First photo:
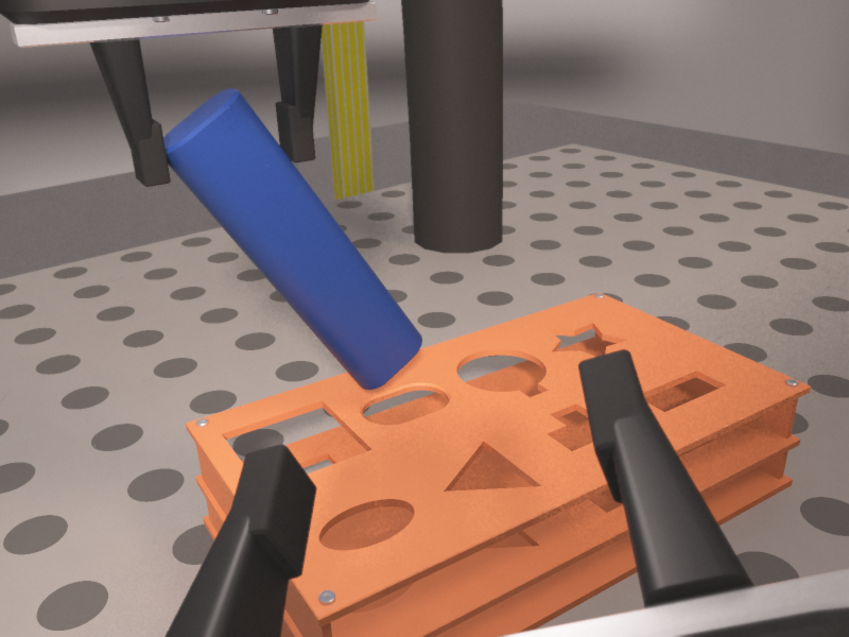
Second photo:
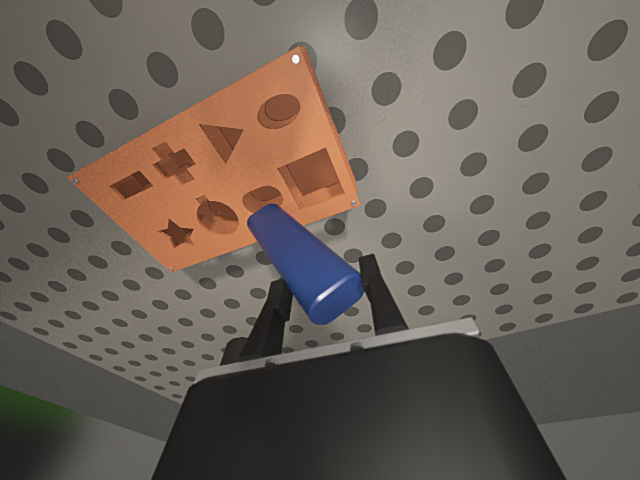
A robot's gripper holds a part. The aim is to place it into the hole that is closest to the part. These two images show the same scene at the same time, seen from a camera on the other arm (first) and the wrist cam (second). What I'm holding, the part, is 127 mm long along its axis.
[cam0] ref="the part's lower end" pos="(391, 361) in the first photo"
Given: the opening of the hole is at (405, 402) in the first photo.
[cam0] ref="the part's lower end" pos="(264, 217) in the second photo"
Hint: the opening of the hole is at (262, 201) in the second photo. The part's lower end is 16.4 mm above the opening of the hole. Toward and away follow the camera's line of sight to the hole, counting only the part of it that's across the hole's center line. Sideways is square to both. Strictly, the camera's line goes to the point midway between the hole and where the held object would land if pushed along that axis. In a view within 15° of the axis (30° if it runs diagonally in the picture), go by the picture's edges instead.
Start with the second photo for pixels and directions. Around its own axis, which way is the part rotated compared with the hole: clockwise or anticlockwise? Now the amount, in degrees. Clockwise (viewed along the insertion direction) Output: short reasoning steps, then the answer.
Across its tip, its midline runs from (249, 227) to (279, 208)
Matched to the hole, that would run from (249, 227) to (278, 208)
So it's rolled about 2° clockwise
So: 2 degrees clockwise
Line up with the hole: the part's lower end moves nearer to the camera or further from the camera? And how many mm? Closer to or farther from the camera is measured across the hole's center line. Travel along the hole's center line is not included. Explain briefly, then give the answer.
The second photo: tip at (264, 217), hole at (262, 201)
The first photo: tip at (391, 361), hole at (405, 402)
Let g be the gap along the axis, d the offset away from the second photo's camera, and s the offset to the right in the second photo
s ≈ 7.2 mm
In the second photo it looks 12.6 mm out along the axis: 0.53 g + 0.85 d - 0.02 s = 12.6
In the first photo it looks 17.7 mm out along the axis: 0.86 g + 0.48 d + 0.17 s = 17.7
Solving: g = 16.5 mm, d = 4.7 mm
So: 4.7 mm nearer
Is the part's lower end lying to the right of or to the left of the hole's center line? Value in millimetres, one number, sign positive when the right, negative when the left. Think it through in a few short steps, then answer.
Tip at (264, 217), hole at (262, 201)
Gap along the axis ≈ 16.4 mm
Pushed straight in, it lands at (268, 208)
Its miss has a component of 8.0 px to the right
Scale that way ≈ 1.11 px/mm
Offset = 8.0 / 1.11 = 7.2 mm
So: 7.2
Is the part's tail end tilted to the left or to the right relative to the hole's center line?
Right
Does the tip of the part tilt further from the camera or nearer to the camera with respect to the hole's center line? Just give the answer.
Further
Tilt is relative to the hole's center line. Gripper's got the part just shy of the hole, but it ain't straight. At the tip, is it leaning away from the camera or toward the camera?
Away
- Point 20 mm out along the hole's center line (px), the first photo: (403, 361)
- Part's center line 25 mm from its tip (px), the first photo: (360, 322)
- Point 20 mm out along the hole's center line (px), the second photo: (257, 212)
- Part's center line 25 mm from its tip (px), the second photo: (273, 227)
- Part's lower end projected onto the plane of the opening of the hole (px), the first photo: (393, 395)
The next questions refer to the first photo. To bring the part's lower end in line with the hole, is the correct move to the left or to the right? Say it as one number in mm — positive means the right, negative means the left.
5.1
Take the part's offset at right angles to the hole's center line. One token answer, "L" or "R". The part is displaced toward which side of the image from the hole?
L
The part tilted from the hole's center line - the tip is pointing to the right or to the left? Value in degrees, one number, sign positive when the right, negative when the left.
28
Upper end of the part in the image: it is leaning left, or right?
left
